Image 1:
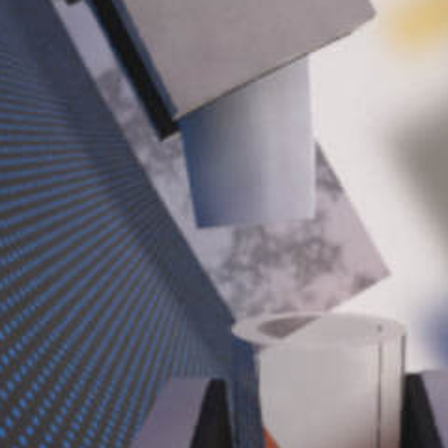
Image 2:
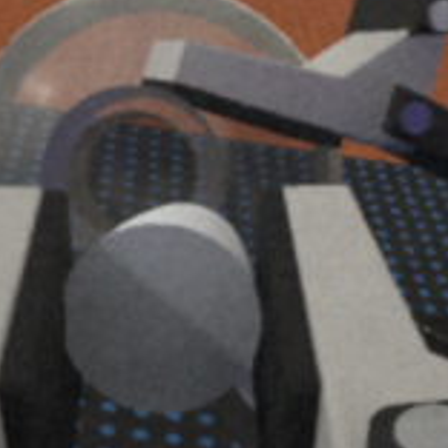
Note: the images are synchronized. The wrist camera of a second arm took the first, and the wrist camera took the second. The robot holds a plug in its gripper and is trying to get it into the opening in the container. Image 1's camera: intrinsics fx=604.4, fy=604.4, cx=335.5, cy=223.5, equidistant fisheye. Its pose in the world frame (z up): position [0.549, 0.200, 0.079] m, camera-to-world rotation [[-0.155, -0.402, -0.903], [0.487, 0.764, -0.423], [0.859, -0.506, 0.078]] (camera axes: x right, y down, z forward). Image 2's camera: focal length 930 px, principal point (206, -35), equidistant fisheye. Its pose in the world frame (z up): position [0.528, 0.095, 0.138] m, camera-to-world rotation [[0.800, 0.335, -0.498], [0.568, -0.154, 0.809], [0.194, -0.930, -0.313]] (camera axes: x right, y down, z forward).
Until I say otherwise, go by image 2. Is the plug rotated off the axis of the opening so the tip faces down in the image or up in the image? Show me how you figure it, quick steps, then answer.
Tip at (182, 265)
20 mm back along its center line: (164, 307)
If it were straight, that would be at (181, 290)
The difference has a component of 17.4 px down in the image
At about 11.07 px/mm, that's 17.4 / 11.07 = 1.6 mm
Its tail end leans asin(1.6 / 20) = 5° that way, so its tip points up in the image
Answer: up
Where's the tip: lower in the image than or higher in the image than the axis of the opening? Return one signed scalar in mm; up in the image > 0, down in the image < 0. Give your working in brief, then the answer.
Tip at (182, 265), opening at (132, 176)
Gap along the axis ≈ 13.9 mm
Pushed straight in, it lands at (182, 252)
Its miss has a component of 75.8 px down in the image
Scale that way ≈ 7.97 px/mm
Offset = 75.8 / 7.97 = 9.5 mm
Answer: -9.5
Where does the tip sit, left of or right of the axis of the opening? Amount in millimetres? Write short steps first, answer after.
Tip at (182, 265), opening at (132, 176)
Gap along the axis ≈ 13.9 mm
Pushed straight in, it lands at (182, 252)
Its miss has a component of 49.9 px right
Scale that way ≈ 8.13 px/mm
Offset = 49.9 / 8.13 = 6.1 mm
Answer: 6.1 mm right
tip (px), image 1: (255, 224)
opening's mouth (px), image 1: (319, 327)
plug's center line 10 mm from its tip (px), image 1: (248, 138)
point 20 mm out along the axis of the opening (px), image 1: (319, 174)
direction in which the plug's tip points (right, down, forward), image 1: [0.10, 1.00, -0.01]
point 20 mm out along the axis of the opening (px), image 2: (122, 179)
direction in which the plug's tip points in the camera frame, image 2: [0.05, 0.13, 0.99]
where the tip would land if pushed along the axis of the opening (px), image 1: (257, 342)
